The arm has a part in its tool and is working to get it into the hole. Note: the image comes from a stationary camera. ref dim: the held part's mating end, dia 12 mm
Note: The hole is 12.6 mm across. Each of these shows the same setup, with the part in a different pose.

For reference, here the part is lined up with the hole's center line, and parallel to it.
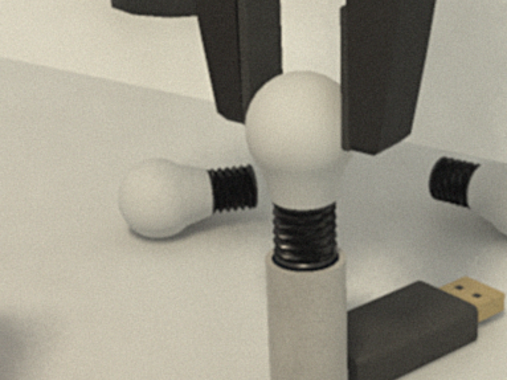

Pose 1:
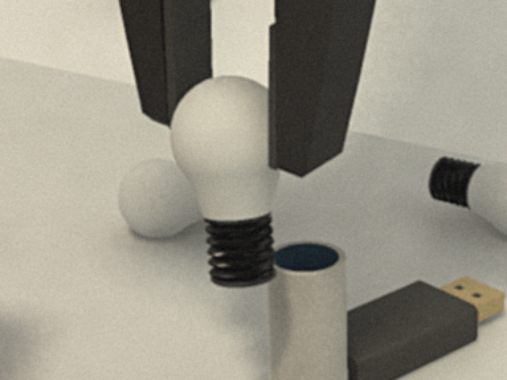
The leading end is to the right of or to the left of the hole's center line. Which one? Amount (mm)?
Left, 11.2 mm
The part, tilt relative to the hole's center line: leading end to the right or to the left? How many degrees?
Right, 3°
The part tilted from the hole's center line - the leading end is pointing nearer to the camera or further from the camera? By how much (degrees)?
Nearer, 9°
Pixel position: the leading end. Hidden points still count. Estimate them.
(243,278)

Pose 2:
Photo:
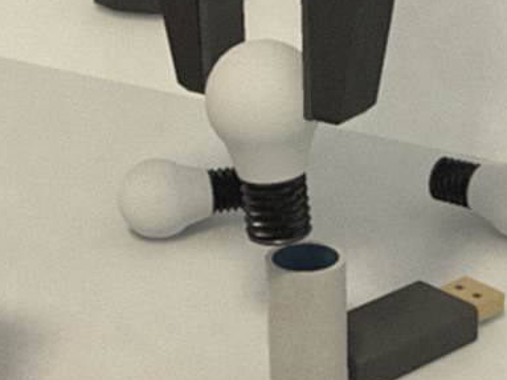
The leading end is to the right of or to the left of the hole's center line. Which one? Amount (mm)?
Left, 4.6 mm
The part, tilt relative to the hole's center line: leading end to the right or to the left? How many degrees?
Right, 4°
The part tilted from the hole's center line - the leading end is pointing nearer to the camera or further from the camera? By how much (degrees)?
Nearer, 1°
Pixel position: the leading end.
(279,233)

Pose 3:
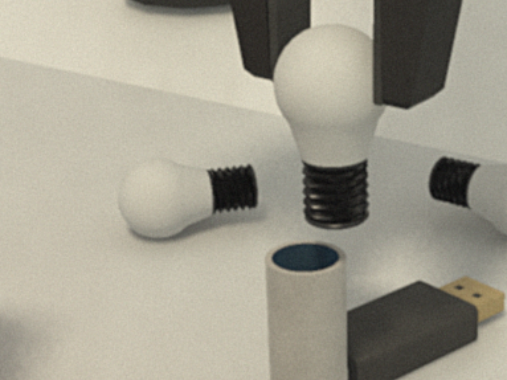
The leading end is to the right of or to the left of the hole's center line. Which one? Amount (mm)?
Right, 5.8 mm
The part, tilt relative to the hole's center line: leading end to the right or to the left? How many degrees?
Right, 1°
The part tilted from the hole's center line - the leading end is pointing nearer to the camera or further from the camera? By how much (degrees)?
Nearer, 1°
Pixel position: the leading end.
(336,217)

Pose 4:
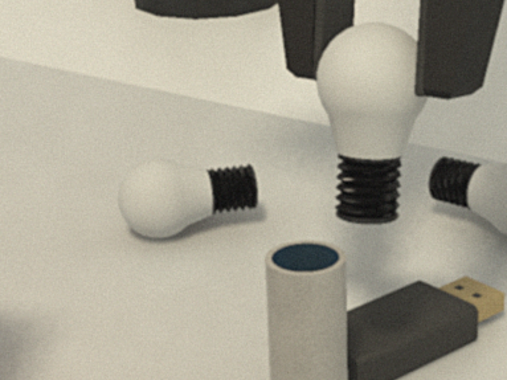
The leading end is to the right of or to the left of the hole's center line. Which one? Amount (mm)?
Right, 11.3 mm
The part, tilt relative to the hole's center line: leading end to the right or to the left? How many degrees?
Left, 3°
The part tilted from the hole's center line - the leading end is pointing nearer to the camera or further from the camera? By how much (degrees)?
Nearer, 9°
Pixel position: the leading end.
(366,217)

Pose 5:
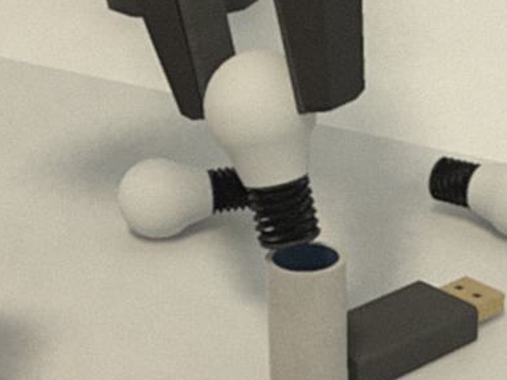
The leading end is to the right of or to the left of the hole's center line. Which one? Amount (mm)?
Left, 2.7 mm
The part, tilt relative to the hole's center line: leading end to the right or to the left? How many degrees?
Right, 11°
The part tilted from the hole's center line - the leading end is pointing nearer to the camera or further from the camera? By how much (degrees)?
Nearer, 9°
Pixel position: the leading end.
(290,239)

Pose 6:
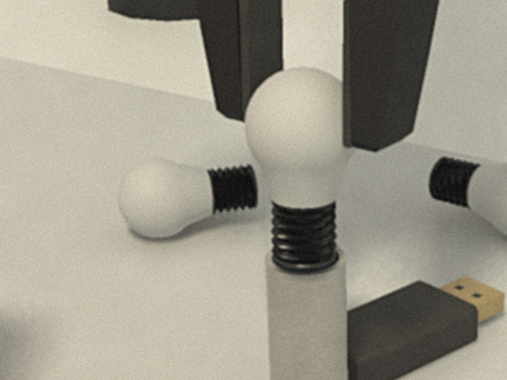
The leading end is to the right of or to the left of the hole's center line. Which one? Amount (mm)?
Left, 0.2 mm
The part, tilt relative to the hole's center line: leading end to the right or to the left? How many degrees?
Left, 1°
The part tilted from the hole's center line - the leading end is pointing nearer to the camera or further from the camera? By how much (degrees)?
Nearer, 2°
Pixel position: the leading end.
(304,257)

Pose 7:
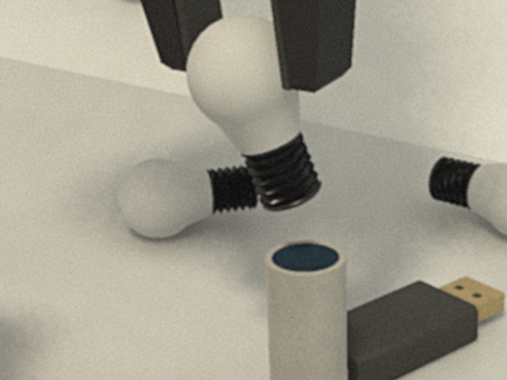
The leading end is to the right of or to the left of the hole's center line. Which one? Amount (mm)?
Left, 2.1 mm
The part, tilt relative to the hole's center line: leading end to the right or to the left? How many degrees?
Right, 18°
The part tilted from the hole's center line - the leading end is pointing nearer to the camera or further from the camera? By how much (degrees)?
0°
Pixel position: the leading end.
(292,196)
